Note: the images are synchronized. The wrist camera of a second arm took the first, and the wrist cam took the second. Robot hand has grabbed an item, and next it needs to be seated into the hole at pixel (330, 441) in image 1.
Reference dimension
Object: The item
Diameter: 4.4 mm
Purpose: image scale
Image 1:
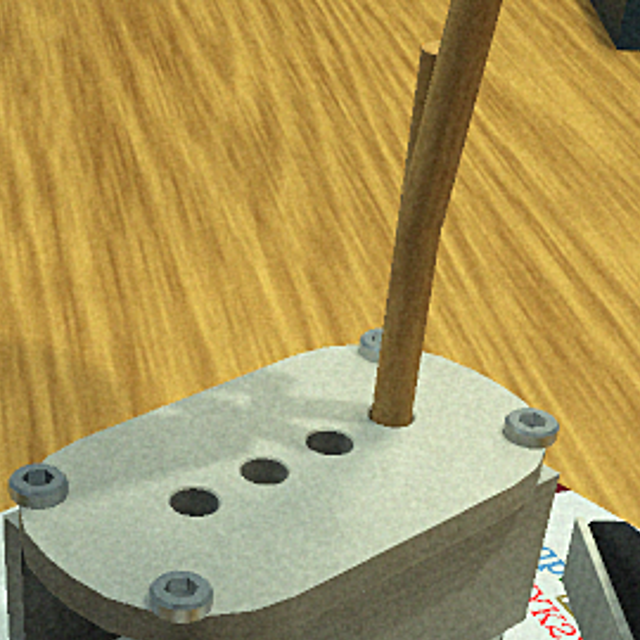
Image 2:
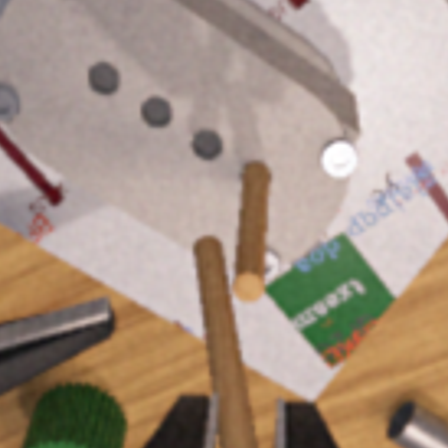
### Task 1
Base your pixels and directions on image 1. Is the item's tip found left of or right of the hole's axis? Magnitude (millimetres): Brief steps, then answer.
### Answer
Leading end at (420, 219), hole at (330, 441)
Gap along the axis ≈ 24.8 mm
Pushed straight in, it lands at (387, 445)
Its miss has a component of 57.2 px right
Scale that way ≈ 9.59 px/mm
Offset = 57.2 / 9.59 = 6.0 mm
Answer: right, 6.0 mm
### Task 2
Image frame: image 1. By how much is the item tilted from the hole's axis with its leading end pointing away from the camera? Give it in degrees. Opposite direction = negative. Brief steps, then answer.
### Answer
If it were straight, the item would be seen about 67° from end-on
It's seen about 74° from end-on
Its rear end leans 74 - 67 = 7° away from the camera, so its leading end points toward the camera
Answer: -7
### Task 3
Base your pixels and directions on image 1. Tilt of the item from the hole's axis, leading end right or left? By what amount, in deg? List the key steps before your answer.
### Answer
Leading end at (420, 219)
10 mm back along its center line: (448, 111)
If it were straight, that would be at (435, 113)
The difference has a component of 12.1 px right
At about 11.18 px/mm, that's 12.1 / 11.18 = 1.1 mm
Its rear end leans asin(1.1 / 10) = 6° that way, so its leading end points left
Answer: left, 6°
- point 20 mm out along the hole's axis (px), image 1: (351, 263)
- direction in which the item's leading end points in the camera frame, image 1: [-0.17, 0.82, 0.55]
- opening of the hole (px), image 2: (207, 145)
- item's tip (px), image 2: (207, 248)
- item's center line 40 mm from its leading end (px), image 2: (235, 423)
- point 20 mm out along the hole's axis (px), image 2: (198, 196)
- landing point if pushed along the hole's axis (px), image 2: (217, 181)
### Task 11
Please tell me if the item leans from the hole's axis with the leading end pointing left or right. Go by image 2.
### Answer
left
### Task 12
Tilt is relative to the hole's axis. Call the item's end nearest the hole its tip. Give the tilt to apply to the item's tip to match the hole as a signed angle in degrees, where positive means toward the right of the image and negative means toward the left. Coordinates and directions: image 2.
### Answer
+9°
